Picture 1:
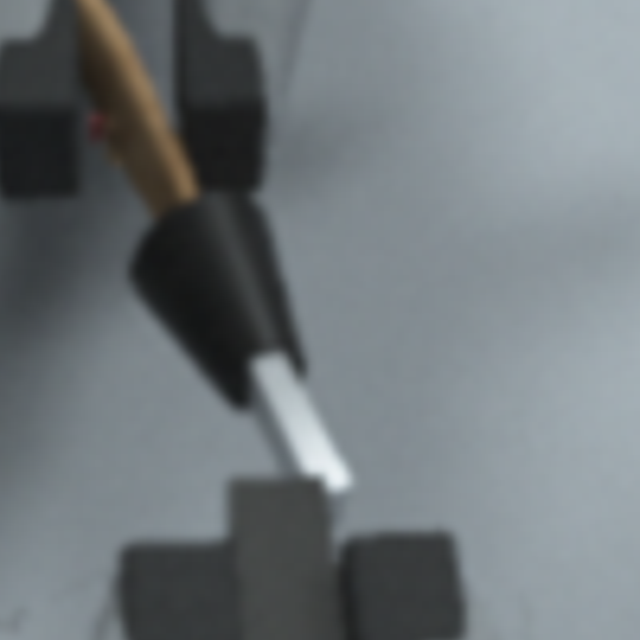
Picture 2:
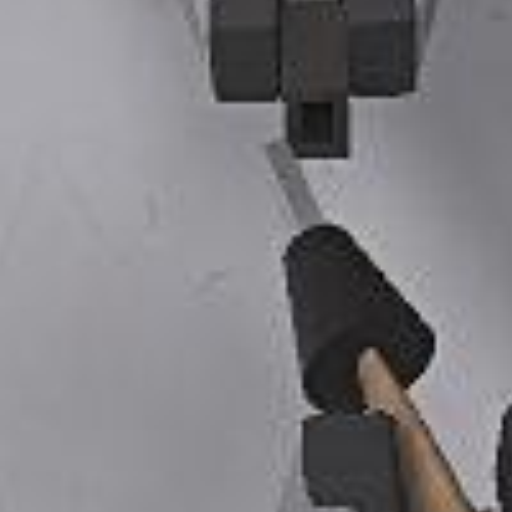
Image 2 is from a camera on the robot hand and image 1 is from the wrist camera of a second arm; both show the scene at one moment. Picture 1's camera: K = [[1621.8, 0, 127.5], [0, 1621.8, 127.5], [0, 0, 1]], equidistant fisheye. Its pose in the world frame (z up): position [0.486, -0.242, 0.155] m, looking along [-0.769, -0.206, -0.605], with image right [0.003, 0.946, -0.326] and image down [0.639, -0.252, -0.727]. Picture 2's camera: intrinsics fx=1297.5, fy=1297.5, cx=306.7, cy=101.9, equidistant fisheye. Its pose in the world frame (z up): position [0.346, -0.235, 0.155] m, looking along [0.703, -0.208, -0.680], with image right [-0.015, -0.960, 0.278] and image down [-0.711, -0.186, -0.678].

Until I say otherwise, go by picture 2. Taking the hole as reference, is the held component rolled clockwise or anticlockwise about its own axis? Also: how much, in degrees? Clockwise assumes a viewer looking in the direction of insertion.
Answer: Can't tell exactly from this view: probably between 4.0 degrees clockwise and 26.0 degrees anticlockwise. A closer look or another angle would help.

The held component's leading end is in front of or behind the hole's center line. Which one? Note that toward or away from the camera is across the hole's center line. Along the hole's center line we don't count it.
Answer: Behind

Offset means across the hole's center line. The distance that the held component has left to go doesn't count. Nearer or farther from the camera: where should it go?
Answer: nearer

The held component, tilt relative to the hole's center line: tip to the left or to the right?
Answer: Left

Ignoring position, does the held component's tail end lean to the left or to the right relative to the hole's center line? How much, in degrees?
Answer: Right, 17.3 degrees

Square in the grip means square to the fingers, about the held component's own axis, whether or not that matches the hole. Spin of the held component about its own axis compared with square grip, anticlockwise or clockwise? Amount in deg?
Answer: Unclear from this view: somewhere between 26.0 degrees clockwise and 5.0 degrees anticlockwise. I'd look again from closer, or from another side.
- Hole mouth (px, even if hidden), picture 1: (274, 516)
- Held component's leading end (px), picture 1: (331, 511)
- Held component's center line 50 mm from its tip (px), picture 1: (95, 45)
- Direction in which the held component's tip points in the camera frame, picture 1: [0.31, 0.63, -0.71]
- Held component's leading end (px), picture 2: (275, 159)
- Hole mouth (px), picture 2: (317, 125)
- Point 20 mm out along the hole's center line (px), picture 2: (325, 300)
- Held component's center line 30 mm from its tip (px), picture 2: (397, 425)
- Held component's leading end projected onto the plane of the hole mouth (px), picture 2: (274, 145)
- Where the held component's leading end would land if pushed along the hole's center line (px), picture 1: (333, 534)

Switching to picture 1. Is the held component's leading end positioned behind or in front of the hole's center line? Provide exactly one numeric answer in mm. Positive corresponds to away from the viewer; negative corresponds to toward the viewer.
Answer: +2.8

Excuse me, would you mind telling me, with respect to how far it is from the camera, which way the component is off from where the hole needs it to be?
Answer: Too far from the camera
